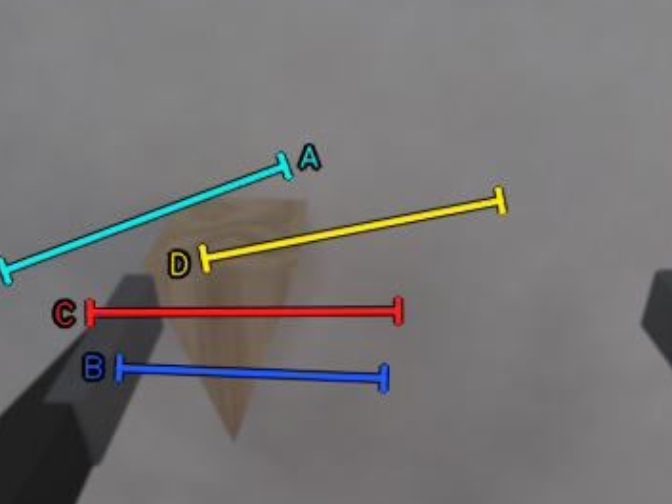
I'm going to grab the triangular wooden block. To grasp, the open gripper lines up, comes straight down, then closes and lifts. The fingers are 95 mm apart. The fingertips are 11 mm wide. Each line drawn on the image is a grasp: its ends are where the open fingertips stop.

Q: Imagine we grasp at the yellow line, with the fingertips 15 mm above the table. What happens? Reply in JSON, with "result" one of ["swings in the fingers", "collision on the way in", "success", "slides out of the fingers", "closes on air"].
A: {"result": "collision on the way in"}
